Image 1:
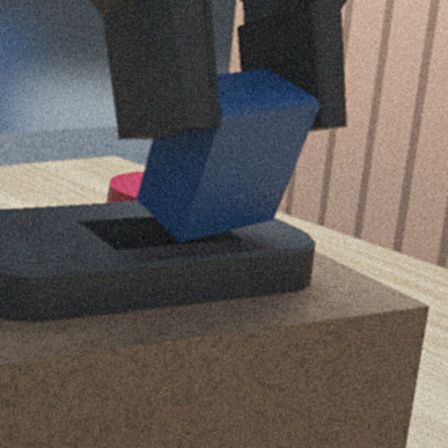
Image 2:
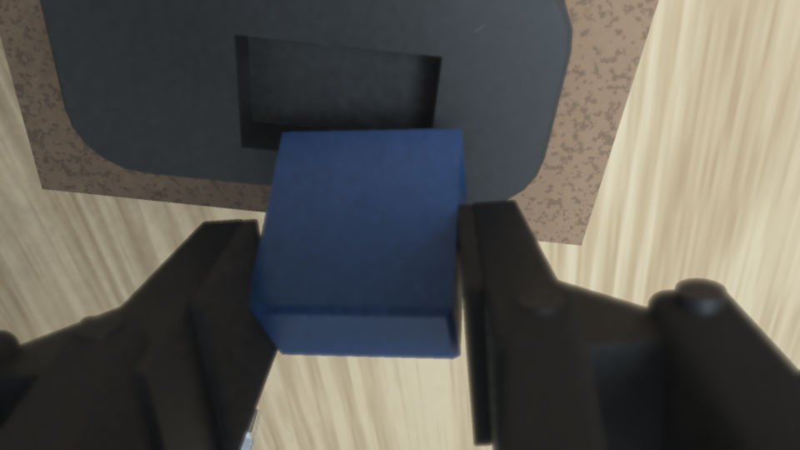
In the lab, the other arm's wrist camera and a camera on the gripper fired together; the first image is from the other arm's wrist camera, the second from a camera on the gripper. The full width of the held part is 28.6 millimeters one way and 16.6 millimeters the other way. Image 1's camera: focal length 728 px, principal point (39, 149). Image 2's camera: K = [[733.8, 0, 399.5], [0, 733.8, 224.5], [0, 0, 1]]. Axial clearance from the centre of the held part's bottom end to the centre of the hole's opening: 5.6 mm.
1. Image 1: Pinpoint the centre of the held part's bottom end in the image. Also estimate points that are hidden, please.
(204, 212)

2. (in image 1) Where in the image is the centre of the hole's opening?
(159, 230)

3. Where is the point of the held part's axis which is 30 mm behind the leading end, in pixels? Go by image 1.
(243, 98)

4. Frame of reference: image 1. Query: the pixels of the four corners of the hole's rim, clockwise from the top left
(77, 221), (195, 213), (244, 239), (115, 250)

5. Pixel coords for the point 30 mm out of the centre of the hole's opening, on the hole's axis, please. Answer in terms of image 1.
(169, 105)

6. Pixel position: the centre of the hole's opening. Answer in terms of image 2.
(336, 104)

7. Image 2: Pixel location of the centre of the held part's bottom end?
(378, 157)

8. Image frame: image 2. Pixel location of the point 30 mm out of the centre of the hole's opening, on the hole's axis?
(308, 213)

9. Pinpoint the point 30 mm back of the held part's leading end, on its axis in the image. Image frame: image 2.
(359, 321)

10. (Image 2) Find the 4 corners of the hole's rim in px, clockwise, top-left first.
(234, 34), (442, 56), (427, 166), (241, 147)

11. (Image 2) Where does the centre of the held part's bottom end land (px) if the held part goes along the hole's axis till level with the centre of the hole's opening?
(381, 139)

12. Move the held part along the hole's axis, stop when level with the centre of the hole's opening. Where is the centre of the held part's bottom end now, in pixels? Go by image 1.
(201, 235)

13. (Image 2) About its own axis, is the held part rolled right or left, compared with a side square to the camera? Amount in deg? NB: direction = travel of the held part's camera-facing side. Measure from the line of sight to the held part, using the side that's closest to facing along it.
left, 13 degrees

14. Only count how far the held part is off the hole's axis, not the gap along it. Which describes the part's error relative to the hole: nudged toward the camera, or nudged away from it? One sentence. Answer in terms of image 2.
It's nudged away from the camera.

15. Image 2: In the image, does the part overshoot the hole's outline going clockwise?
No.

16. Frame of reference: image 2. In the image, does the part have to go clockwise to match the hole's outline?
Yes.

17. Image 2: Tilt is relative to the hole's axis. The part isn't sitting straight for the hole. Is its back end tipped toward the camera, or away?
Away

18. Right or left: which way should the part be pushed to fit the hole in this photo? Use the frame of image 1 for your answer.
It should be pushed to the left.

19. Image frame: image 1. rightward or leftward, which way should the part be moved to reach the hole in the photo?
leftward

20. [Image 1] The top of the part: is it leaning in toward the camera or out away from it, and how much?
In toward the camera, 16 degrees

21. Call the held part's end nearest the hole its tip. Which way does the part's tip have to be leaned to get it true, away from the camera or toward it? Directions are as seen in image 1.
Toward
